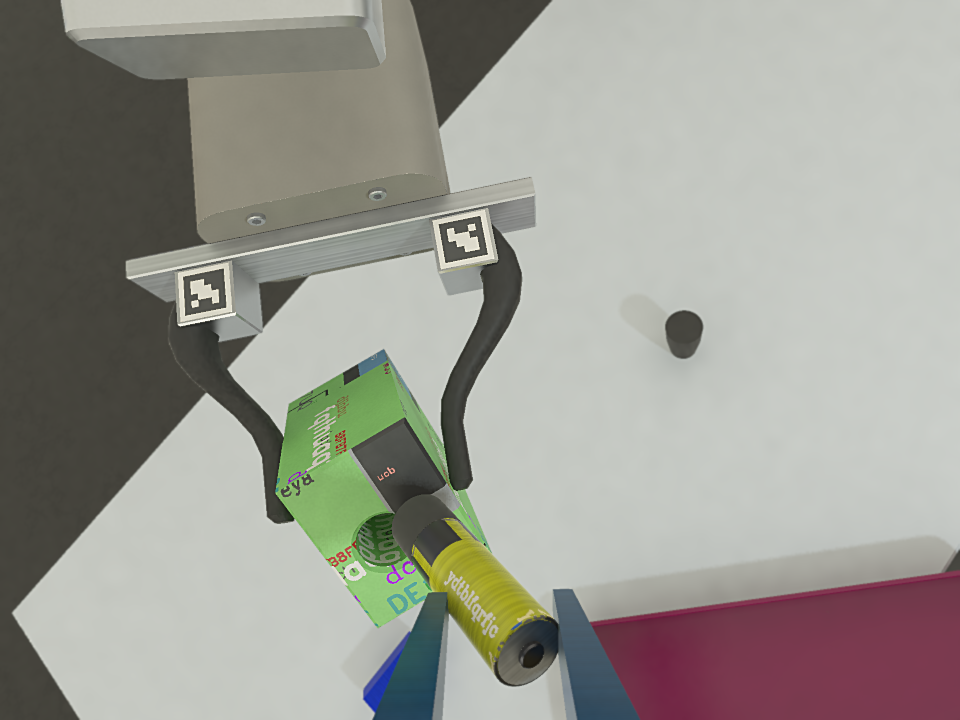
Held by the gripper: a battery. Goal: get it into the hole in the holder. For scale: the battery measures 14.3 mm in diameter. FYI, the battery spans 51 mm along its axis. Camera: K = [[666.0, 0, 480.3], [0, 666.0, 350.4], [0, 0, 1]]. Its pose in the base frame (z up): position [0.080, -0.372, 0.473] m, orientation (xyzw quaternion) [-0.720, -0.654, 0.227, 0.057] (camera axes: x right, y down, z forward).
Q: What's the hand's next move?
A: Swing the battery's back end 15° left and 3° towards the camera, pivoting on its tip. Move the battery 8.7 mm left and 6.7 mm away from the camera. Then guide it straight in.
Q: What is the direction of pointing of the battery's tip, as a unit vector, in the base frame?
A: [-0.59, -0.60, -0.54]
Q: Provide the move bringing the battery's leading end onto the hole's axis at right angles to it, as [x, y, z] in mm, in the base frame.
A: [6.9, -8.5, -1.7]
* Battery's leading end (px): (419, 521)
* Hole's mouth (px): (386, 542)
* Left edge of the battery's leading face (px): (391, 532)
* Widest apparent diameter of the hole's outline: 62 px
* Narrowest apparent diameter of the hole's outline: 52 px
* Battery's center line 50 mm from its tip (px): (529, 652)
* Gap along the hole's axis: 5.1 mm
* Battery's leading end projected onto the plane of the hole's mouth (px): (416, 510)
